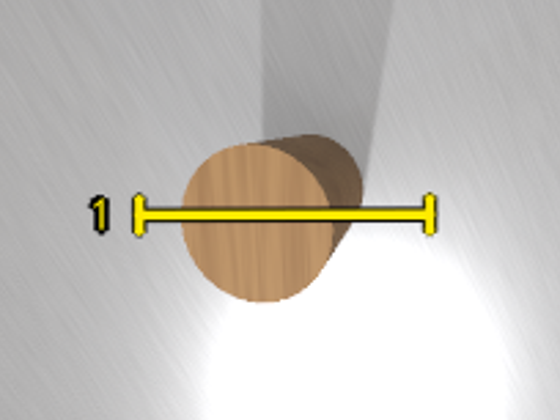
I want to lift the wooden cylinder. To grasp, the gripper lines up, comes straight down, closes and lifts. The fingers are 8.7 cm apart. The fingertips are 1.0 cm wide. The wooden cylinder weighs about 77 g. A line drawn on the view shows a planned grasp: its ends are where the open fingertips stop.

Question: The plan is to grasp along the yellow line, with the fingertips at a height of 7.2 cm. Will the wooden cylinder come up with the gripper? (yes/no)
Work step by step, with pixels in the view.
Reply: Open fingertips: (139, 215) and (429, 214)
Way in: clear.
The fingers overlap it by 4.2 cm from their tips.
Width at the pads: 3.7 cm
Once gripped, the pads press on it head-on.
Weight: about 77 g
Center of mass: (291, 204), 0.2 cm horizontally from the middle of where it's gripped
The pads can hold that.
Answer: yes
